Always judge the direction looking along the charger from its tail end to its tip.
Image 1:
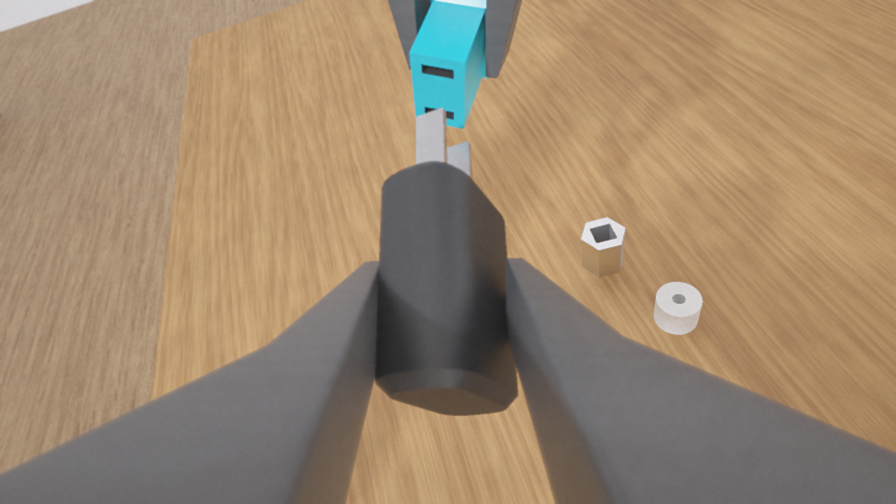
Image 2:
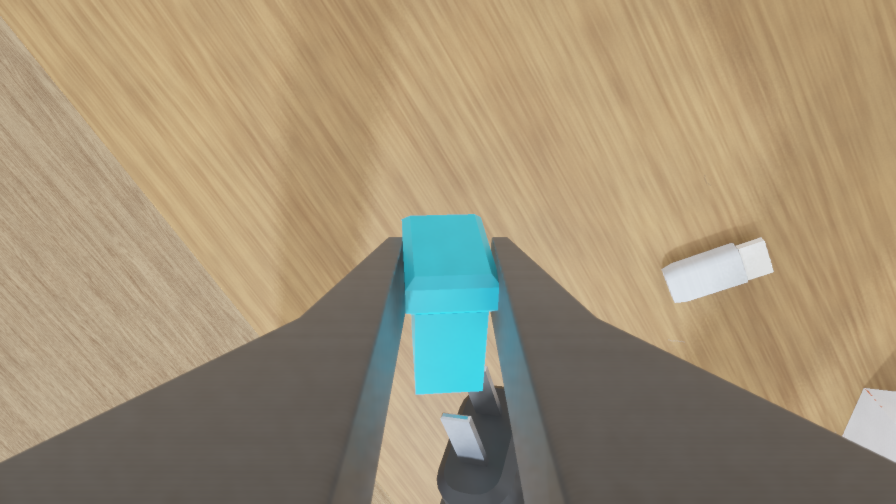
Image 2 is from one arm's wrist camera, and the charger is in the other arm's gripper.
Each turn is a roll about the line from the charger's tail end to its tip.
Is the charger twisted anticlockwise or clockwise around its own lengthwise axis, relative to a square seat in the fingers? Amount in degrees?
Anticlockwise, 26 deg
